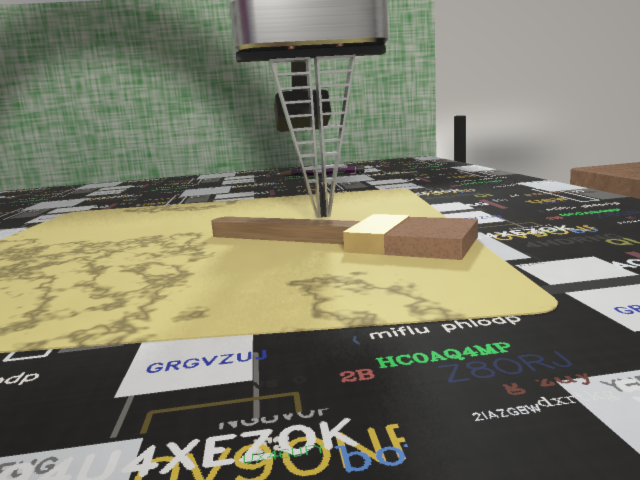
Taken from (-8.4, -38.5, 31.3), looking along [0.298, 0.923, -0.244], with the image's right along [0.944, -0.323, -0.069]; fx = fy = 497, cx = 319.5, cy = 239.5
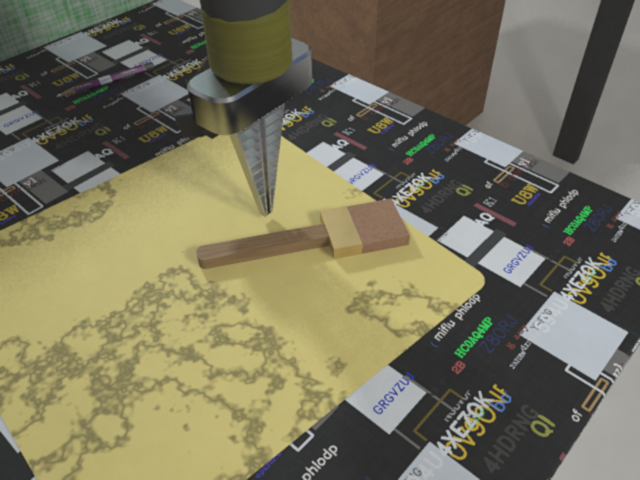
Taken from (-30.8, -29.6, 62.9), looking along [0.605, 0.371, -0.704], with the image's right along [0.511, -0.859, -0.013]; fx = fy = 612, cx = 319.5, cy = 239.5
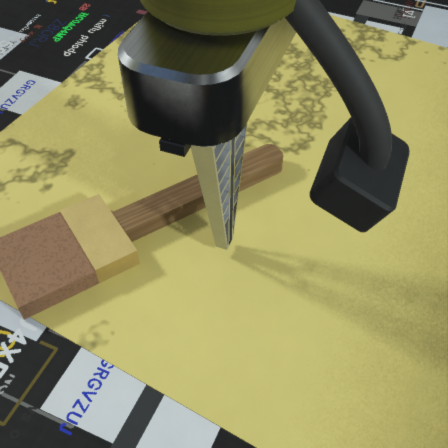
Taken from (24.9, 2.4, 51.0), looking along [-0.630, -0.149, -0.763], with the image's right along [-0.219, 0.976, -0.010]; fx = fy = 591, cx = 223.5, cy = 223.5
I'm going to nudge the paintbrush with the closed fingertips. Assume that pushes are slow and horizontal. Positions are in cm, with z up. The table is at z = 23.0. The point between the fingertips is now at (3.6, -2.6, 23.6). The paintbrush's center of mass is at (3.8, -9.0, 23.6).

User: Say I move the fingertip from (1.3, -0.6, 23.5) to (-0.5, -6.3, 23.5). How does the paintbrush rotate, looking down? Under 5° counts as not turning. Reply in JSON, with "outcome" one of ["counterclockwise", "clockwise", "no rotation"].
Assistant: {"outcome": "counterclockwise"}
